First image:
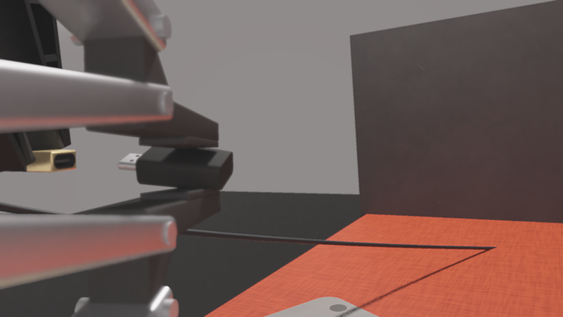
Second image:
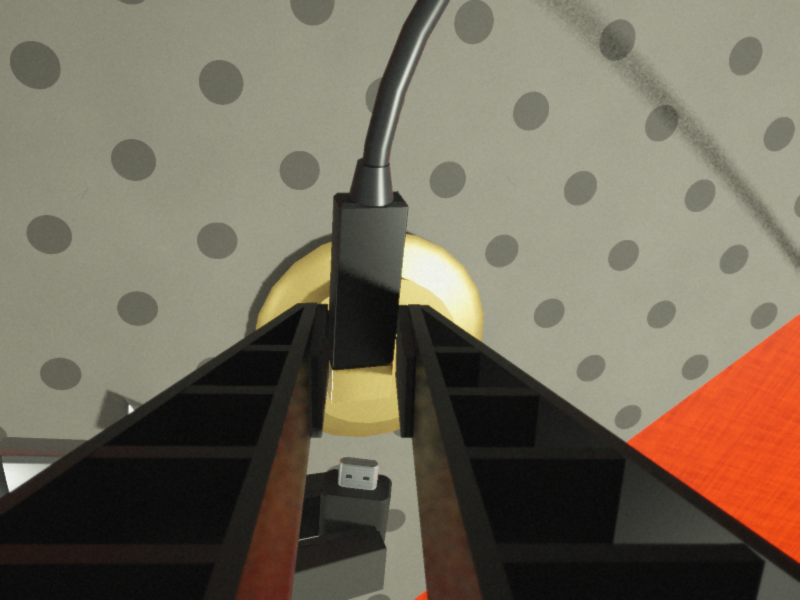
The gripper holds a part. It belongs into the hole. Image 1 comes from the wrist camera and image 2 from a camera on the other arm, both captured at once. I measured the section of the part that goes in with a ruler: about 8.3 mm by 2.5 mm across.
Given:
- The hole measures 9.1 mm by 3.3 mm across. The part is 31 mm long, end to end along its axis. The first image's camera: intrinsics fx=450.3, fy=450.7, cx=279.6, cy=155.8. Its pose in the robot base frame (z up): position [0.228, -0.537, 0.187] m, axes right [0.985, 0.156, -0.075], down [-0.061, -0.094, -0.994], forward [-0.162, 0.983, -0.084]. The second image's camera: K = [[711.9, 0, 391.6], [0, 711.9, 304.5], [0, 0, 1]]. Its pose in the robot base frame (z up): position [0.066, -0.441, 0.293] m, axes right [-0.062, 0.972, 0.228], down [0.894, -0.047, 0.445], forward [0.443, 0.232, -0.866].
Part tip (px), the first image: [124, 161]
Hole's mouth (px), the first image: [64, 160]
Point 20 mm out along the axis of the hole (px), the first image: [127, 161]
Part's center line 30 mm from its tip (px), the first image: [223, 170]
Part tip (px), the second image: [359, 461]
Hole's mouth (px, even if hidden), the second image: [357, 392]
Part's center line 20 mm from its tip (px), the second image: [353, 524]
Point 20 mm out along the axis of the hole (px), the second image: [352, 468]
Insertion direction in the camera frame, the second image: [0.08, -0.86, -0.51]
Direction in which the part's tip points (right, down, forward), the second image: [0.09, -0.82, -0.56]
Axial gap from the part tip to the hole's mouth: 18.3 mm
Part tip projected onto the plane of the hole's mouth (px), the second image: [364, 392]
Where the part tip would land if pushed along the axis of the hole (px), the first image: [67, 160]
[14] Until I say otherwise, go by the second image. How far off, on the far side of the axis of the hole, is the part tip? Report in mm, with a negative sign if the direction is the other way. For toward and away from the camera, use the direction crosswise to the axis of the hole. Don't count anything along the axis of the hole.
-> +0.3
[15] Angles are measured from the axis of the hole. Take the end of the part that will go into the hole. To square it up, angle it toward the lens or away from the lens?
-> Away from the lens
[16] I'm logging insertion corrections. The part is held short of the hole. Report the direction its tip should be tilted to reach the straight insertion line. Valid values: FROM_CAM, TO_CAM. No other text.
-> FROM_CAM
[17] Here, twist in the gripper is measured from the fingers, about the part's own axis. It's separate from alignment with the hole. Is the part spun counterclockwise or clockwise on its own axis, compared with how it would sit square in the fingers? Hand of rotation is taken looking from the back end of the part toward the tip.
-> Counterclockwise
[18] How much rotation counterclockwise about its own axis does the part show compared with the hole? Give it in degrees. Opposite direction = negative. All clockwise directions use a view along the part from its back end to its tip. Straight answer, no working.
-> +19
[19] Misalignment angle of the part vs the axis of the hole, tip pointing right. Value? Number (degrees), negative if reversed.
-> +1
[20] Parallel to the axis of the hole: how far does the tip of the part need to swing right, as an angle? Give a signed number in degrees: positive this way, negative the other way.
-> -1
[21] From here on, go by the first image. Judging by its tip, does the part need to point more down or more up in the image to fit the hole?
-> down
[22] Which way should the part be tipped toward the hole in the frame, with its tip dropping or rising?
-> dropping
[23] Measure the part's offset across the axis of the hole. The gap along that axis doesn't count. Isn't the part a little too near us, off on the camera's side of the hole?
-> No
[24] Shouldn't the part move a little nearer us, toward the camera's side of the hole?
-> Yes
